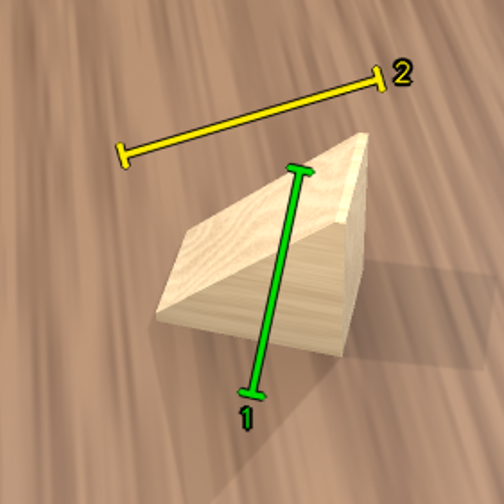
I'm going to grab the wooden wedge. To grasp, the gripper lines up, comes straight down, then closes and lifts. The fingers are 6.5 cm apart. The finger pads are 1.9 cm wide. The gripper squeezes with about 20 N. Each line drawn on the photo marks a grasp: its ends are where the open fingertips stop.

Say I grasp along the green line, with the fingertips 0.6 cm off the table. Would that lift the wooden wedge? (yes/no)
yes
